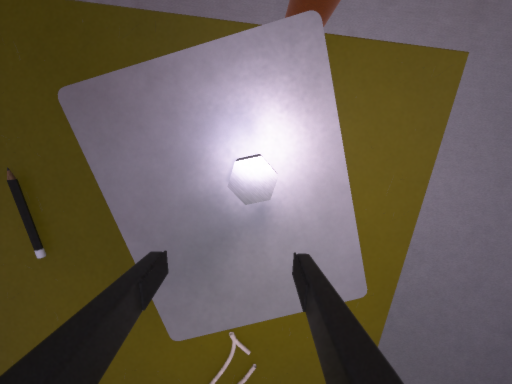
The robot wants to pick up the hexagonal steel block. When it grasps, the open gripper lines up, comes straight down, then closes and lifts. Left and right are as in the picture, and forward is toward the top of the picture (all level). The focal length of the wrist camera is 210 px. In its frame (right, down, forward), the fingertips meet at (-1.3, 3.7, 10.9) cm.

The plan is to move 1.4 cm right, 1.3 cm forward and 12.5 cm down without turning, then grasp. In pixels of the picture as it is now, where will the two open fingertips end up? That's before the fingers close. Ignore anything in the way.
(224, 185) and (284, 187)

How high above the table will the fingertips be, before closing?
1.9 cm

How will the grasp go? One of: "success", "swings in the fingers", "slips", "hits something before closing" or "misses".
success

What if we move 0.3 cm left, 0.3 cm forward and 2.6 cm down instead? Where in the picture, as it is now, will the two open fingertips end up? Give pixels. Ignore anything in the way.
(178, 234) and (280, 236)

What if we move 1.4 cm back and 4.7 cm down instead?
(194, 243) and (280, 244)
